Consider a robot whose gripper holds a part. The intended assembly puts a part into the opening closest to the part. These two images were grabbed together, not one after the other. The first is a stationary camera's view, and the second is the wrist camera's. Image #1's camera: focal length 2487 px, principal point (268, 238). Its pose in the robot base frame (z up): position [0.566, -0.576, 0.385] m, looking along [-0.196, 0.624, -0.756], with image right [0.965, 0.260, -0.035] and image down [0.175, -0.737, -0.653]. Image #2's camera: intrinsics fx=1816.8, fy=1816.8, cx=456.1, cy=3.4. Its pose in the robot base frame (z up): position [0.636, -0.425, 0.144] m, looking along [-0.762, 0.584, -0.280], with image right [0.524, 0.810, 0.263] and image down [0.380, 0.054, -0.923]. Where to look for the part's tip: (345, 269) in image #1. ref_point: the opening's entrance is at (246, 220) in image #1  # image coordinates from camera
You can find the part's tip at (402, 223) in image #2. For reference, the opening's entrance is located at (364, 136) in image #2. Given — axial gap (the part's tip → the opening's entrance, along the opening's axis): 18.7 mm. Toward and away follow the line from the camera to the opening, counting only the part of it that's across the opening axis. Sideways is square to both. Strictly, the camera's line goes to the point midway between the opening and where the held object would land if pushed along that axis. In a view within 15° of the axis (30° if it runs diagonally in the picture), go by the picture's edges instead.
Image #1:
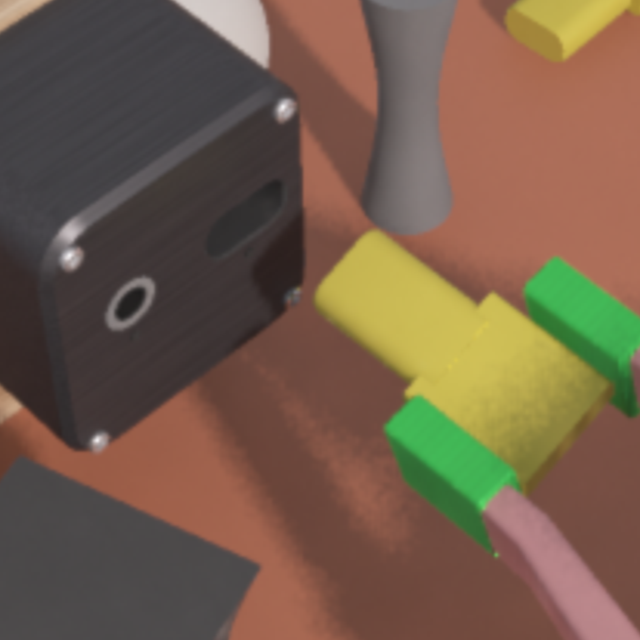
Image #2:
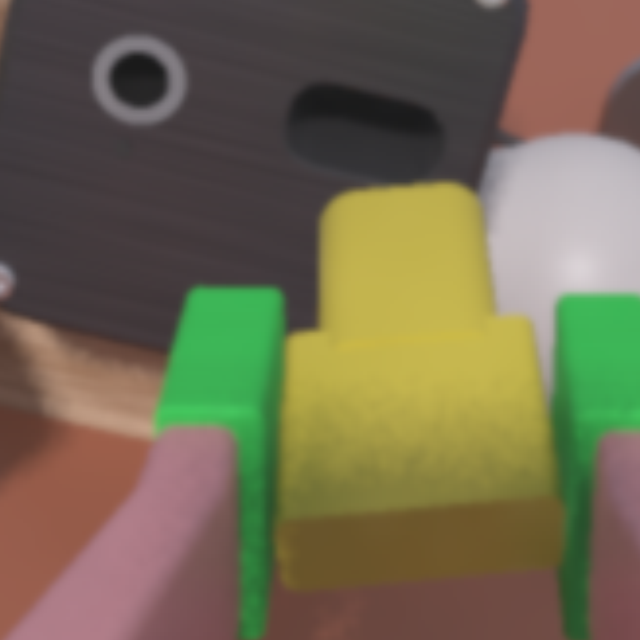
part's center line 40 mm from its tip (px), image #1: (532, 413)
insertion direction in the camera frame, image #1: [-0.68, -0.54, 0.50]
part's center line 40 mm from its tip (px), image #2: (418, 482)
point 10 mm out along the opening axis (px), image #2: (361, 170)
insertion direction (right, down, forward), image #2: [-0.01, -0.29, 0.96]
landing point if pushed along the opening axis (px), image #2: (405, 156)
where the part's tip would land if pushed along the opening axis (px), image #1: (269, 208)

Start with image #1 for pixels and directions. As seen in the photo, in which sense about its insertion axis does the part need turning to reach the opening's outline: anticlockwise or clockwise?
clockwise

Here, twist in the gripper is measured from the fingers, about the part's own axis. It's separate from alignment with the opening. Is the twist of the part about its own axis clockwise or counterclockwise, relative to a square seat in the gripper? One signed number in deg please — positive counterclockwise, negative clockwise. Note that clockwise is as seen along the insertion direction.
5

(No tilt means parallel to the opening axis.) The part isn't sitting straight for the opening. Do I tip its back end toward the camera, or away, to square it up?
Toward

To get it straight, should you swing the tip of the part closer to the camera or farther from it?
farther

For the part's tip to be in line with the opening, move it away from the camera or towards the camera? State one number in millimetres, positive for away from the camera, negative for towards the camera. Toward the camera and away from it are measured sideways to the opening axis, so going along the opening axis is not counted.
-3.5

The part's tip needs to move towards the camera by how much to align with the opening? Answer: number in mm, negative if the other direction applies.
3.5

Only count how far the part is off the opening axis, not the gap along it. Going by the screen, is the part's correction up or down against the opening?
The correction is down on the screen.

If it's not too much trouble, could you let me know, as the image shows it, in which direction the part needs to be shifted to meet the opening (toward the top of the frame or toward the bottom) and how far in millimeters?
Toward the bottom of the frame, 3.8 mm

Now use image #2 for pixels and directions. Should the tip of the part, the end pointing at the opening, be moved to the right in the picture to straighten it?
Yes

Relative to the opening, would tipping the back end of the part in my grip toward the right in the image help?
No

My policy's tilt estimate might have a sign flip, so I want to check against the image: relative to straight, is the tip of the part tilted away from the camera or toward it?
The tip is tilted toward the camera.

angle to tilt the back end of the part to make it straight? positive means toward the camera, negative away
+8°
